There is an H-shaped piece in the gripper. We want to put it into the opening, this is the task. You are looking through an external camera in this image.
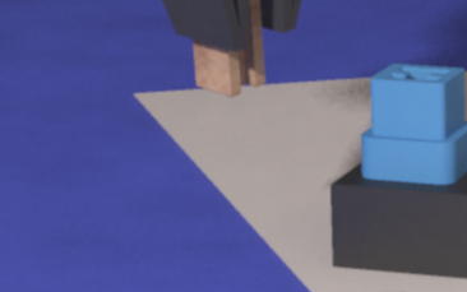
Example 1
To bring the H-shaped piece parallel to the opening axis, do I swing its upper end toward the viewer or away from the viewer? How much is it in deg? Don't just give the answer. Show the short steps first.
Bottom at (231, 85)
10 mm back along its center line: (227, 33)
If it were straight, that would be at (228, 31)
The difference has a component of 1.7 px toward the viewer
At about 1.08 px/mm, that's 1.7 / 1.08 = 1.6 mm
Its upper end leans asin(1.6 / 10) = 9° that way, so its bottom points away from the viewer
Final answer: away, 9 degrees
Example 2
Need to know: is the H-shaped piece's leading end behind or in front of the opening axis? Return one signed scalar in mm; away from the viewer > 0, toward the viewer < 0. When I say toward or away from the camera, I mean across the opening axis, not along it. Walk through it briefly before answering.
Bottom at (231, 85), opening at (418, 73)
Gap along the axis ≈ 1.1 mm
Pushed straight in, it lands at (231, 91)
Its miss has a component of 16.0 px toward the viewer
Scale that way ≈ 1.14 px/mm
Offset = 16.0 / 1.14 = 14.0 mm
Final answer: -14.0
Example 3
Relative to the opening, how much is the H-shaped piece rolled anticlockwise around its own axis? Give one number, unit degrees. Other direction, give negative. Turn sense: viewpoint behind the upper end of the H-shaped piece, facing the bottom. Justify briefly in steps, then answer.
Across its bottom, its midline runs from (214, 92) to (248, 78)
Matched to the opening, that would run from (221, 94) to (240, 77)
So it's rolled about 22° clockwise
Final answer: -22
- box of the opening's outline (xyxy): [389, 67, 446, 79]
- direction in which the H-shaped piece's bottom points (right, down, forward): [-0.03, 0.87, 0.49]
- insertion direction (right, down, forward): [-0.02, 0.94, 0.35]
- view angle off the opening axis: 78 degrees
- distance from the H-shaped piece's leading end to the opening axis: 37.4 mm
